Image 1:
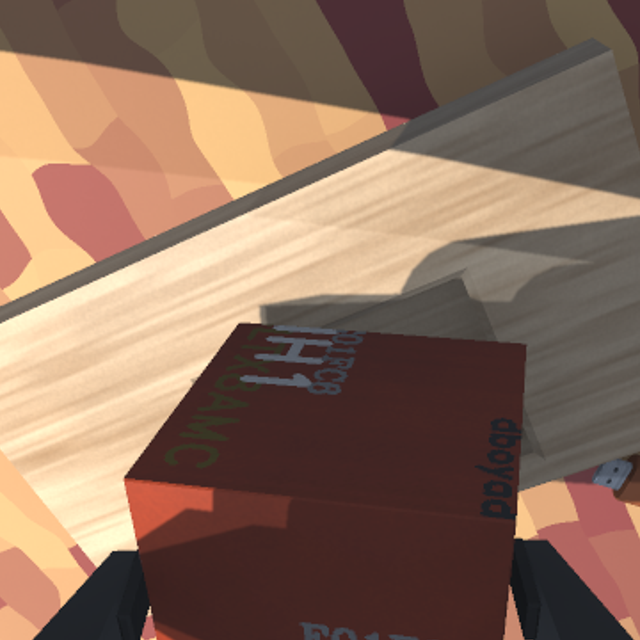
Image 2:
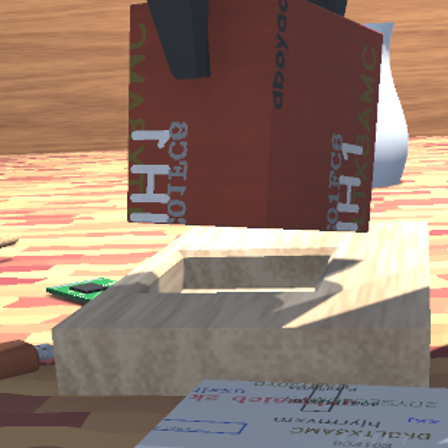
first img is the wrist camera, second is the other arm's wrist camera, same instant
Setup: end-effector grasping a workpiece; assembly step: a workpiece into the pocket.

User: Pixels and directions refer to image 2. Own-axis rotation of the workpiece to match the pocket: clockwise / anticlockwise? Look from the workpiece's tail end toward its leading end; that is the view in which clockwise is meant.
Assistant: anticlockwise
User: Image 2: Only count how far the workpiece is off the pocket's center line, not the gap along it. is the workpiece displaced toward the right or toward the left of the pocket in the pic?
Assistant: toward the right
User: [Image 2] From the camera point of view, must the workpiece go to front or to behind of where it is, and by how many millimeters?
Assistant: To behind, 4.7 mm
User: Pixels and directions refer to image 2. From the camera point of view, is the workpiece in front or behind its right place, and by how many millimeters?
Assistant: In front, 4.7 mm
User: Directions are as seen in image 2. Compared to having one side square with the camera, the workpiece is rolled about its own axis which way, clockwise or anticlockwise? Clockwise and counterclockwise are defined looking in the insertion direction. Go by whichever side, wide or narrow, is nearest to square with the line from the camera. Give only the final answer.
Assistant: clockwise
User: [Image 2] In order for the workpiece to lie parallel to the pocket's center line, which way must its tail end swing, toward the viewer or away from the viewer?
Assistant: toward
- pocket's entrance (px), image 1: (373, 421)
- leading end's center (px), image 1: (379, 426)
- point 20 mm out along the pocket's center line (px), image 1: (371, 474)
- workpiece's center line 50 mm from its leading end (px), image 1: (322, 599)
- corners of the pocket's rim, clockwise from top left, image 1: (202, 383), (461, 279), (535, 457), (300, 537)
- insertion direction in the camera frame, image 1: [0.01, -0.52, 0.85]
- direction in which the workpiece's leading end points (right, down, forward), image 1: [0.18, -0.52, 0.84]
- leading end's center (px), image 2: (252, 227)
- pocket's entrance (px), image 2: (239, 268)
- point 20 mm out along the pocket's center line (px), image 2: (236, 195)
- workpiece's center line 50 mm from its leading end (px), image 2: (261, 31)
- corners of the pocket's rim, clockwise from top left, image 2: (131, 291), (182, 251), (331, 248), (310, 289)
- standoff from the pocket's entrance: 11.8 mm
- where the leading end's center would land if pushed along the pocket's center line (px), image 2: (254, 270)
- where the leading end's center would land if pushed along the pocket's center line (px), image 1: (380, 397)
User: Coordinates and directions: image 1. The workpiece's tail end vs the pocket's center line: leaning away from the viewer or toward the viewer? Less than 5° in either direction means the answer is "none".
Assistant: none
